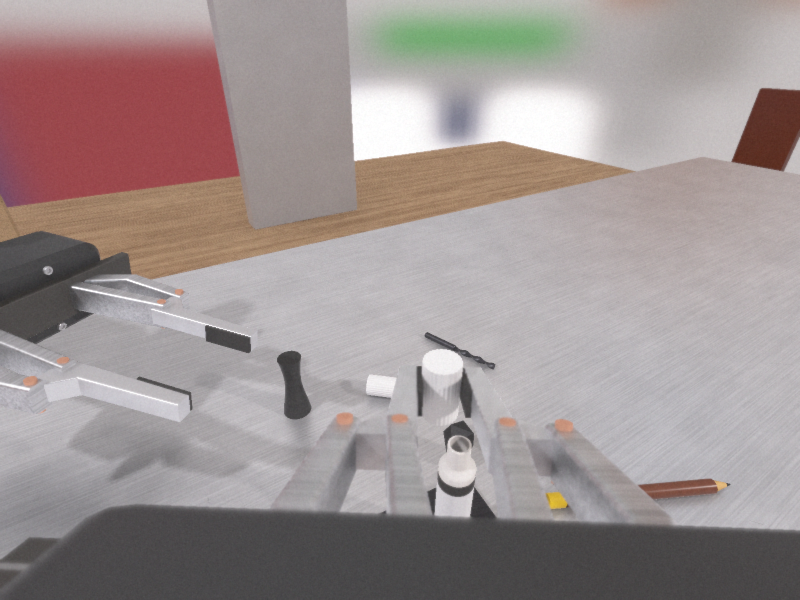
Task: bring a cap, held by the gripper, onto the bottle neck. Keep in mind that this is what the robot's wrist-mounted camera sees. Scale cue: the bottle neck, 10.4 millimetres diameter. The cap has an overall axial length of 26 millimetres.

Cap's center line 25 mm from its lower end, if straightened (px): [442, 363]
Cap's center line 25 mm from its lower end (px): [442, 363]
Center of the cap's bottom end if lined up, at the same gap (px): [463, 410]
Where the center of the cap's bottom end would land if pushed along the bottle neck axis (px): [437, 445]
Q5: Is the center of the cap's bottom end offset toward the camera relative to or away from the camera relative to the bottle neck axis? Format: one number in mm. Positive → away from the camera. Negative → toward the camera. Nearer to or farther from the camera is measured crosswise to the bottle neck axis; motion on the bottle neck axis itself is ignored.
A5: -2.1
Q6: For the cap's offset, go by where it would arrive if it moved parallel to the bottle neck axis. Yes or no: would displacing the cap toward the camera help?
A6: No
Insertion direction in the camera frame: [0.00, 0.86, 0.51]
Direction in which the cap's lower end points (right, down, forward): [0.00, 0.86, 0.51]
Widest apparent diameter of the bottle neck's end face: 24 px
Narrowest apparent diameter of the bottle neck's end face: 19 px
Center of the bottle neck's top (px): [459, 444]
